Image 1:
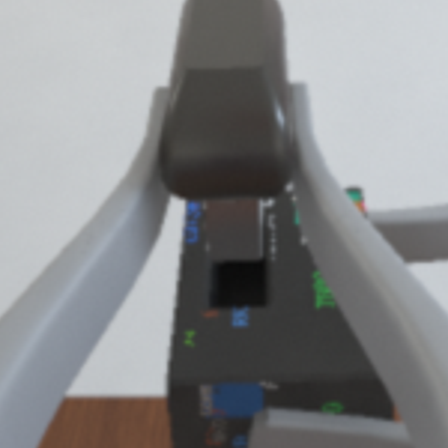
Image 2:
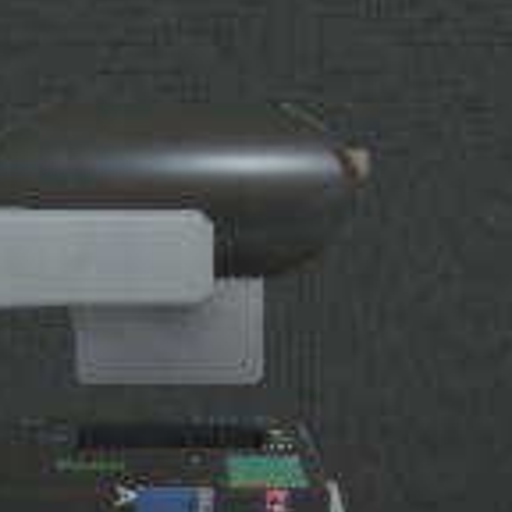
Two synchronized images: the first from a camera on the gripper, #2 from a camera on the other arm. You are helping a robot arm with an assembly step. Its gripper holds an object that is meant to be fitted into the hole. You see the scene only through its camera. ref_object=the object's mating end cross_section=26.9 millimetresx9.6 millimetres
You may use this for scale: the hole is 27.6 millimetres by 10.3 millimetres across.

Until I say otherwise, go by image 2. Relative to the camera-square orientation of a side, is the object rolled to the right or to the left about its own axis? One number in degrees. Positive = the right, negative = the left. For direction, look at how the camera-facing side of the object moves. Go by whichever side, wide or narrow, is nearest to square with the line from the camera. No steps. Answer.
-0.7
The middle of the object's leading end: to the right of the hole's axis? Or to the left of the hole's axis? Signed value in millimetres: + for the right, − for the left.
0.0
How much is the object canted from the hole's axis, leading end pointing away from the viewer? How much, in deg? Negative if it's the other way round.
0.0
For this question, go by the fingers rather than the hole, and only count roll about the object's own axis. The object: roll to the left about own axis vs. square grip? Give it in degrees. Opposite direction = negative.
0.0
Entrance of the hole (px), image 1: (238, 253)
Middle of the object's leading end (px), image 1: (236, 215)
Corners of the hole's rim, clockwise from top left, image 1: (214, 210), (265, 209), (267, 303), (208, 305)
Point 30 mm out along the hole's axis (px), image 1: (231, 116)
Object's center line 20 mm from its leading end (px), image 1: (231, 121)
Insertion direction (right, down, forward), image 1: [0.02, 0.89, 0.46]
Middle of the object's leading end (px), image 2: (168, 377)
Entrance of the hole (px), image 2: (168, 436)
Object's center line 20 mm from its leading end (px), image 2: (168, 241)
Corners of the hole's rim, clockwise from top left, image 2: (79, 427), (258, 427), (263, 445), (73, 445)
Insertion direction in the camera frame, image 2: [0.00, 0.96, 0.28]
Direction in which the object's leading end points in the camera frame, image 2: [0.00, 0.96, 0.28]
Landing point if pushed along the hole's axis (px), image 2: (168, 436)
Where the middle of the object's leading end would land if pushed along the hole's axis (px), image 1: (238, 253)
